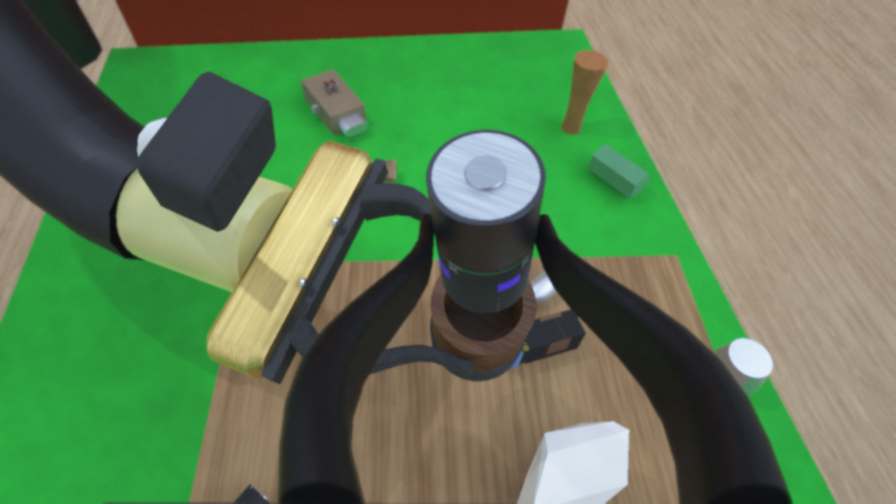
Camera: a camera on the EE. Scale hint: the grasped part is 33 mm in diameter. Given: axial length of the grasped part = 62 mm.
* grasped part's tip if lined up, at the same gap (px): (488,278)
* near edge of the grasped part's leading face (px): (476,312)
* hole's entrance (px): (483,302)
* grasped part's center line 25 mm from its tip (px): (485,239)
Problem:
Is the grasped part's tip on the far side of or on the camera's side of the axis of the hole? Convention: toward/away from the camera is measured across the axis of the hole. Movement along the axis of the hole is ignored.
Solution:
far side
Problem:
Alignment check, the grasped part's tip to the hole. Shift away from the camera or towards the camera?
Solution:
towards
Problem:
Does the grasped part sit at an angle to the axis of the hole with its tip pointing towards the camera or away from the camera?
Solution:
towards
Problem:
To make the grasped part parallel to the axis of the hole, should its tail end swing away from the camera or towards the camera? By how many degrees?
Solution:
4 degrees towards
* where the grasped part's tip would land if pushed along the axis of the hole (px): (480,298)
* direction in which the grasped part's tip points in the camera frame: [0.06, 0.48, 0.88]
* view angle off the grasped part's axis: 26 degrees
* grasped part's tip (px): (484,272)
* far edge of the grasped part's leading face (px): (492,236)
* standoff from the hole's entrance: 30.0 mm
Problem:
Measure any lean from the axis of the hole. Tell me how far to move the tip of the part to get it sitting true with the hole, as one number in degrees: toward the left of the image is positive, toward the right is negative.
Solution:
4°
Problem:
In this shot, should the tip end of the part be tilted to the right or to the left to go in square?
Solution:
It should be tilted to the left.
